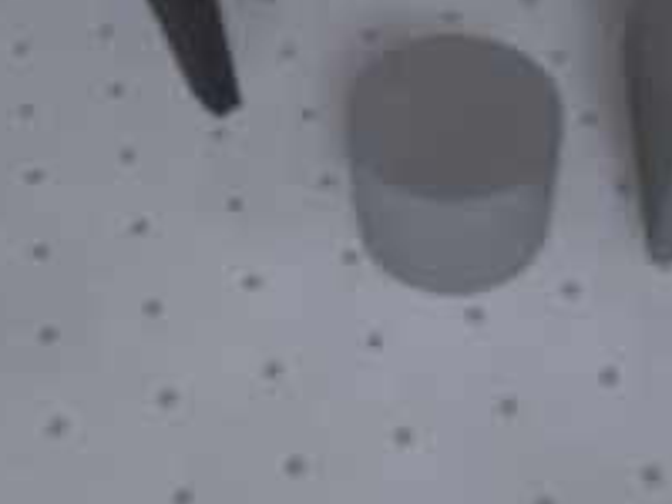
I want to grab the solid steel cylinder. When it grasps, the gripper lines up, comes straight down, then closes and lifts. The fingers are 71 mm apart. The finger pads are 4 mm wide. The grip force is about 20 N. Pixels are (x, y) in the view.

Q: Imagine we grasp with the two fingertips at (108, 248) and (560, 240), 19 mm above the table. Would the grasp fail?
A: Yes.
